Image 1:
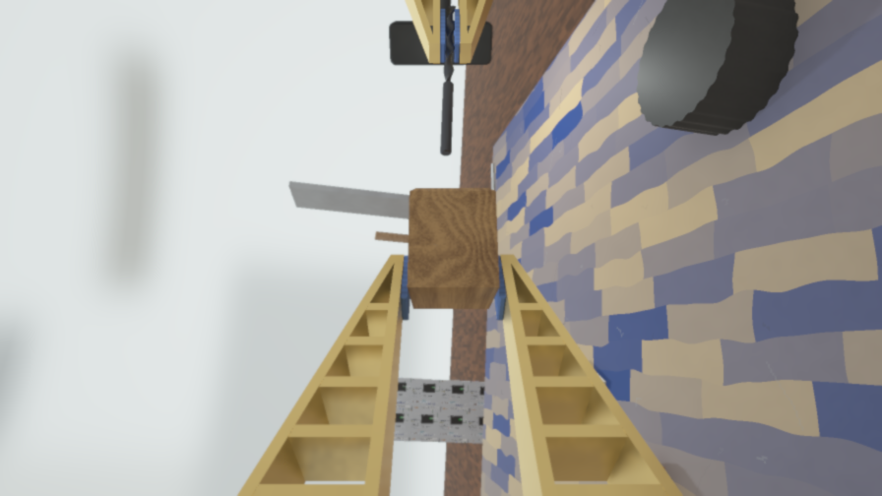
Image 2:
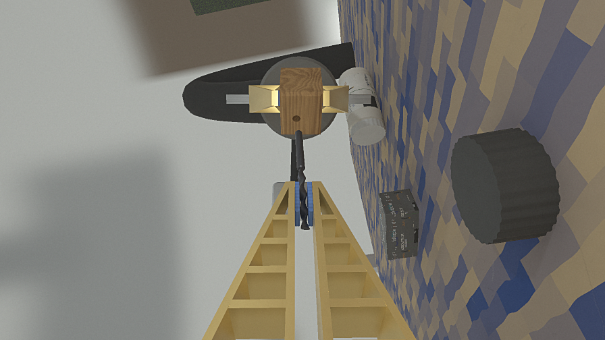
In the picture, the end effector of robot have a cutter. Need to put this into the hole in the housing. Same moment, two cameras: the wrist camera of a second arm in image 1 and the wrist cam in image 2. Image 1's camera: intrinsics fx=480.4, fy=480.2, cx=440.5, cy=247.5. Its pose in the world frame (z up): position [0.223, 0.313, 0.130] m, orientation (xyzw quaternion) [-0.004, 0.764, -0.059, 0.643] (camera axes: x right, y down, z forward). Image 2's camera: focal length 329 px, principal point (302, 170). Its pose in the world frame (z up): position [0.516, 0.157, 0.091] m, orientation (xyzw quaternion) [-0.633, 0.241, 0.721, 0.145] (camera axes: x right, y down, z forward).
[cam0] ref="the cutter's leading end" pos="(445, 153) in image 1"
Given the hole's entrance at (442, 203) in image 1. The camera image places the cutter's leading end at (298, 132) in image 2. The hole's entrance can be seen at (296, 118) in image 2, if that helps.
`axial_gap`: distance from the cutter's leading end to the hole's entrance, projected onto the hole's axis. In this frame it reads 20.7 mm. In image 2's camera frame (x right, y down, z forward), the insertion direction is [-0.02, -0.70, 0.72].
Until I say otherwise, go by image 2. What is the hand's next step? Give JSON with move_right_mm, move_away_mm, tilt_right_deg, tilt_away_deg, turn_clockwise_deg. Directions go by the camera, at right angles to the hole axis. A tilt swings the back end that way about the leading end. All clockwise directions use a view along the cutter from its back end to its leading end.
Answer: {"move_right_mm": -1.1, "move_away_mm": 5.7, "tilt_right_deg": -2, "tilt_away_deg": 0, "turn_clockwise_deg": 0}
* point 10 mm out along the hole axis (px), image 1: (442, 174)
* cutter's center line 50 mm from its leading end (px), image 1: (450, 34)
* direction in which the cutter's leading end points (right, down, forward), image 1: [-0.04, 0.95, -0.32]
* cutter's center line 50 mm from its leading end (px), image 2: (303, 204)
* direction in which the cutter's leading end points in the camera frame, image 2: [-0.05, -0.69, 0.72]
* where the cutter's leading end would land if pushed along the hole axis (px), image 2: (298, 110)
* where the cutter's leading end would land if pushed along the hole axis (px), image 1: (445, 210)
